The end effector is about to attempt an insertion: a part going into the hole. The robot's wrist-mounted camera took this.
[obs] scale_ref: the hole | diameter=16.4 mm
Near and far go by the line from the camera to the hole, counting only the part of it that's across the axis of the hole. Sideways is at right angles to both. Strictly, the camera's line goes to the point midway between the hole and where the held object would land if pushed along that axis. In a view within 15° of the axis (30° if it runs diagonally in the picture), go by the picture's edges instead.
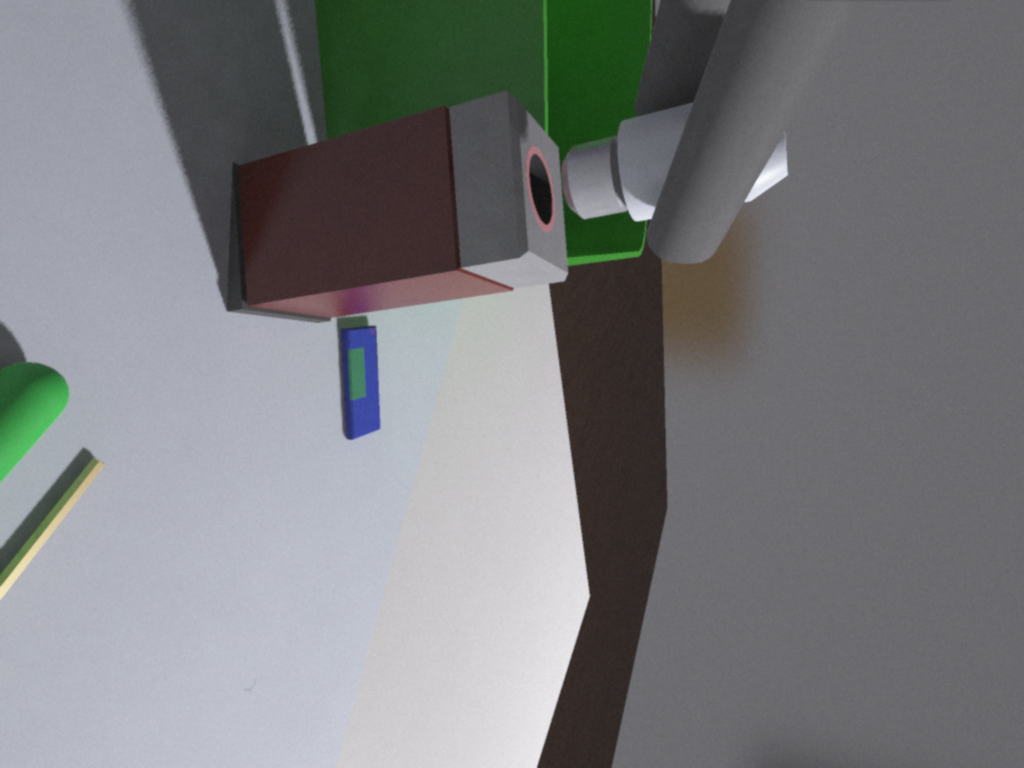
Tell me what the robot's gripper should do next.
Tilt the part's back end 4° away from the viewer, pivoting on its leading end. Shift the part 5 mm away from the viewer. Then push it straight in.
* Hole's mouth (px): [541, 189]
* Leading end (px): [570, 185]
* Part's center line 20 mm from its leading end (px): [659, 165]
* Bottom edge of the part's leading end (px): [574, 209]
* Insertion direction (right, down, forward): [-0.92, 0.08, 0.38]
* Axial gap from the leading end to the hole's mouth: 8 mm
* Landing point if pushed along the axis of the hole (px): [535, 192]
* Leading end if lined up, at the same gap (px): [574, 182]
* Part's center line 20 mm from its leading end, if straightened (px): [660, 165]
